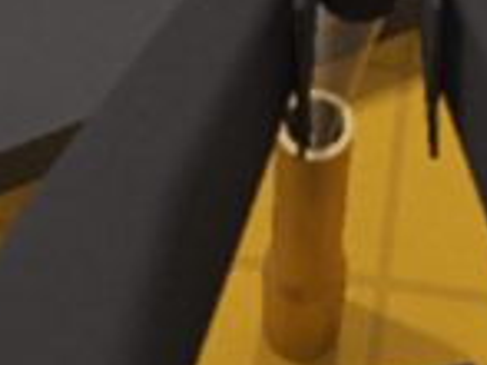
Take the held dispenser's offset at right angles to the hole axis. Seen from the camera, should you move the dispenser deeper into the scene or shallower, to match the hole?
Deeper

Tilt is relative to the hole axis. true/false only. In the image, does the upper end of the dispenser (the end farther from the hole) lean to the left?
false

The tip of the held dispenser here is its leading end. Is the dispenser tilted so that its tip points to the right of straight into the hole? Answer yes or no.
no

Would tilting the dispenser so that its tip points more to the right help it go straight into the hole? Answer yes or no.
yes
